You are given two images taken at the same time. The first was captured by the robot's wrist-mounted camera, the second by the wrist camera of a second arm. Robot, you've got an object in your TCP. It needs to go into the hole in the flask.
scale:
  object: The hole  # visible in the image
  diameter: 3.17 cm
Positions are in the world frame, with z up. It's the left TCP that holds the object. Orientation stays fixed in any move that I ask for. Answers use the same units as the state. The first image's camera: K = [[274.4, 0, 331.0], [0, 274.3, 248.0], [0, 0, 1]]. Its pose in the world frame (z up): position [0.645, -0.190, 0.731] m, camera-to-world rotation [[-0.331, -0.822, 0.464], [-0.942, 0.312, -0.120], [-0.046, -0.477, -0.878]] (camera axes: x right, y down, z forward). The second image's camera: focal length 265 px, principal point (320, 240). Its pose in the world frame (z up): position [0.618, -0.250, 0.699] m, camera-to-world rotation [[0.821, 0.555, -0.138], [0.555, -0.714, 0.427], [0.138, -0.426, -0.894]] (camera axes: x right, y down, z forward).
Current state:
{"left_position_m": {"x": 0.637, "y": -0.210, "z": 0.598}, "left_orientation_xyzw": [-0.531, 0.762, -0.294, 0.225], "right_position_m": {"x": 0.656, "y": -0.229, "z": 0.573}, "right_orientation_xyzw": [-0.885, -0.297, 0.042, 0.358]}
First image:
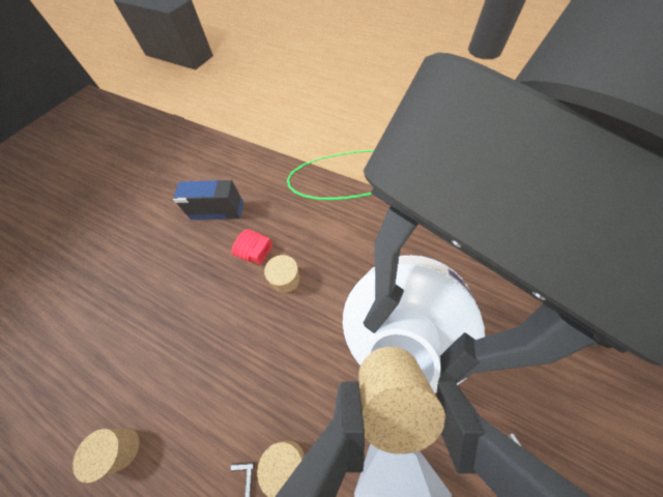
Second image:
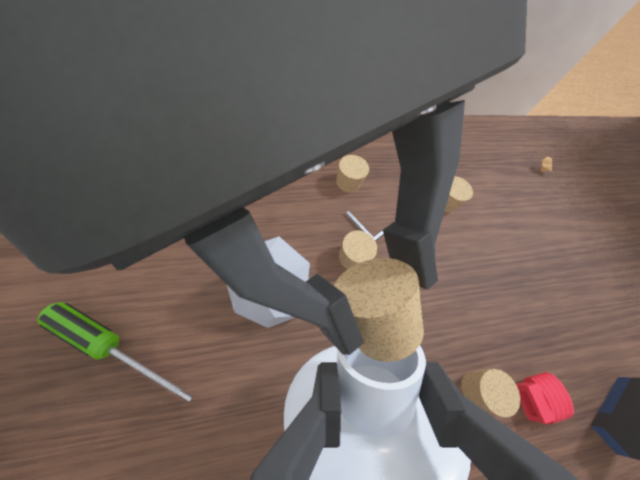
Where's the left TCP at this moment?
{"x": 0.637, "y": -0.210, "z": 0.598}
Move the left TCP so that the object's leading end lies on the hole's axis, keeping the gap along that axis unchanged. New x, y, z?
{"x": 0.635, "y": -0.214, "z": 0.600}
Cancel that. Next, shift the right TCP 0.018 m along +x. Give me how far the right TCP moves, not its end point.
{"x": 0.018, "y": 0.000, "z": 0.000}
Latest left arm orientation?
[-0.531, 0.762, -0.294, 0.225]
